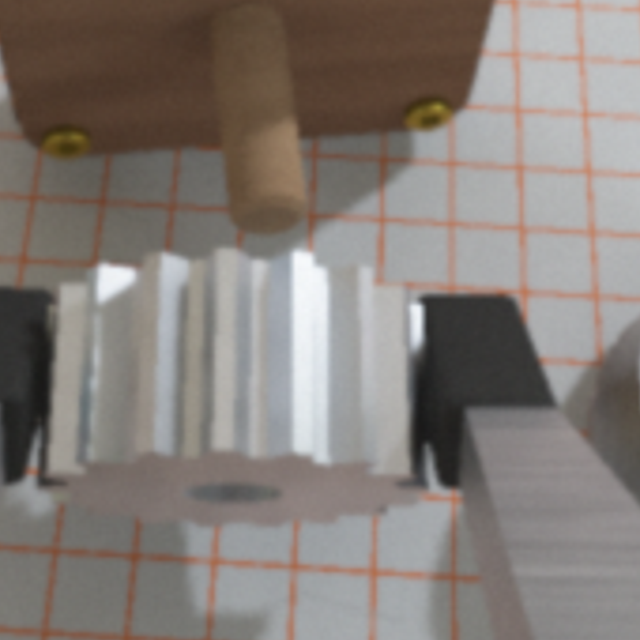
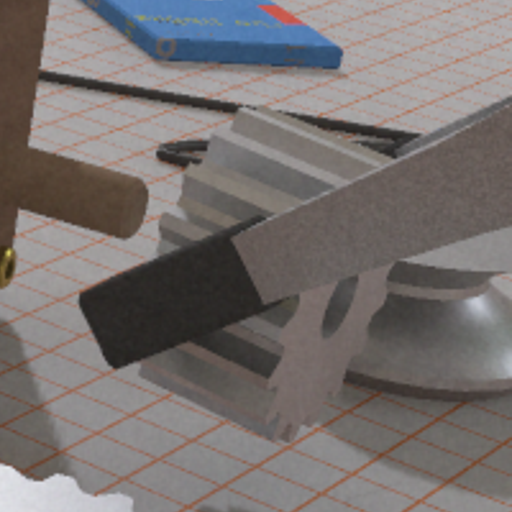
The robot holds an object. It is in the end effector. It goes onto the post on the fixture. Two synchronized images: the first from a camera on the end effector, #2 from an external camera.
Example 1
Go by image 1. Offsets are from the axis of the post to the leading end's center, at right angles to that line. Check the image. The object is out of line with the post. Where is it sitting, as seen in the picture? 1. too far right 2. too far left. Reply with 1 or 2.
2
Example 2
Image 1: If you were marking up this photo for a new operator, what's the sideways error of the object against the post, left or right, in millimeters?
Left, 4.5 mm
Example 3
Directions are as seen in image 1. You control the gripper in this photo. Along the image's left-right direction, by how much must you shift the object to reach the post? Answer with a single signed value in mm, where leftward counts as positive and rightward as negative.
-4.5 mm
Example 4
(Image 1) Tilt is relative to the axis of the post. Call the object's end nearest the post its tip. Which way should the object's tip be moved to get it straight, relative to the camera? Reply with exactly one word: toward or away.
away
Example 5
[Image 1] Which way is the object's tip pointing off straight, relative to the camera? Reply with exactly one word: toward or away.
toward
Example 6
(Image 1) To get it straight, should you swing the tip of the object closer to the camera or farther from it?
farther
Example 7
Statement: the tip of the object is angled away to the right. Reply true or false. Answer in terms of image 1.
true
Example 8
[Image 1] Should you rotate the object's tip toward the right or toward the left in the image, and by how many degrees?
Toward the left, 7°
